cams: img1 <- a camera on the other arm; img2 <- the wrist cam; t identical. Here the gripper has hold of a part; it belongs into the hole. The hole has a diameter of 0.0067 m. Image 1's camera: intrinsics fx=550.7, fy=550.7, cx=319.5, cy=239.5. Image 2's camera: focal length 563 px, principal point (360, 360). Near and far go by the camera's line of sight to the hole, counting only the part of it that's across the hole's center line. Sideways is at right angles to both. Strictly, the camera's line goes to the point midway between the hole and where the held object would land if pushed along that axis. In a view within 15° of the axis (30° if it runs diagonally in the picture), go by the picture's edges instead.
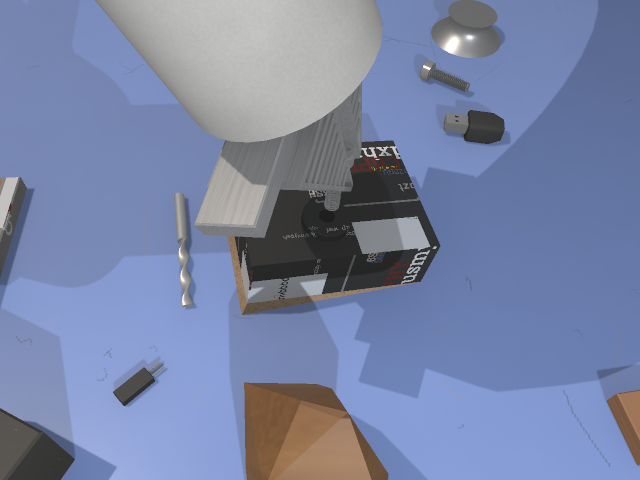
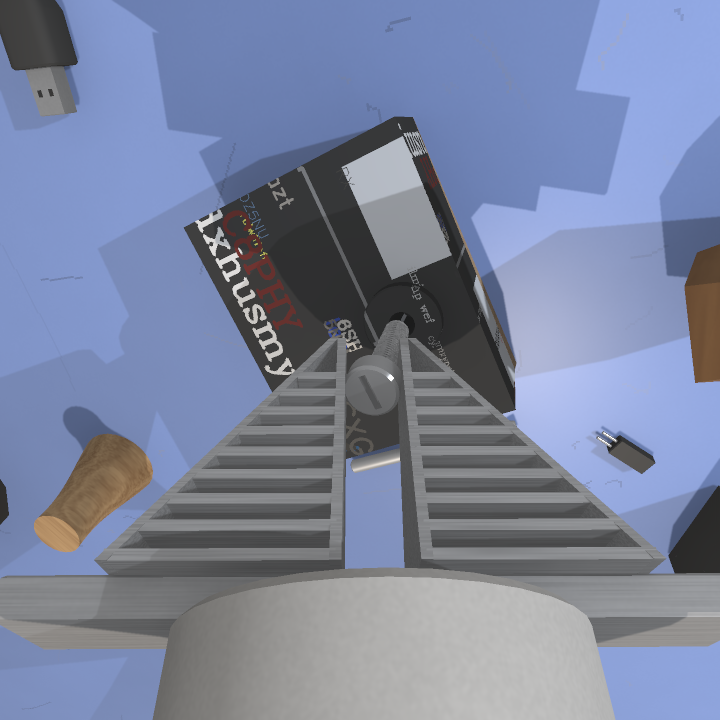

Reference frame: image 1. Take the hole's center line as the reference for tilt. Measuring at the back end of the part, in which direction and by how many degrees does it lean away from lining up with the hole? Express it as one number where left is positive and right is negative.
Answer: +5.1°
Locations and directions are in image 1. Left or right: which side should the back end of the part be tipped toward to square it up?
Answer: Right
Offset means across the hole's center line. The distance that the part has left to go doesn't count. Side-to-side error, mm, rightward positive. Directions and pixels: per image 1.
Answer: 0.7 mm
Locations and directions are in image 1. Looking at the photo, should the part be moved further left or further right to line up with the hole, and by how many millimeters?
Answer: Further left, 0.7 mm
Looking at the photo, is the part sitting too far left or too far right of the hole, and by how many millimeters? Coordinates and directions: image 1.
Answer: Too far right, 0.7 mm
